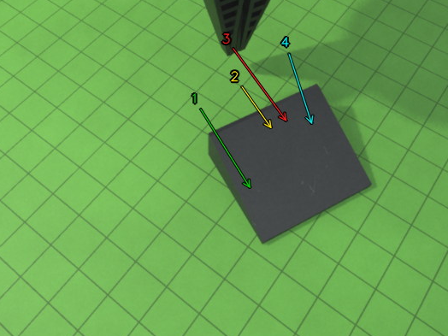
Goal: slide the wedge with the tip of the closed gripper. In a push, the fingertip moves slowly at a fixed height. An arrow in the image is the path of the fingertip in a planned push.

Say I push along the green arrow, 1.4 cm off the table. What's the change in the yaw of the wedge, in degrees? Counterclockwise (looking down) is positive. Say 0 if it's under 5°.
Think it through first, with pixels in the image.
The push goes from (200, 108) to (249, 187).
In the image, it goes mostly down.
The center of mass is at (282, 152). Projected to the push's height, it's at (284, 145).
The push's line passes left of the center of mass.
Pushing down, left of the center of mass, turns it counterclockwise.
Answer: 41
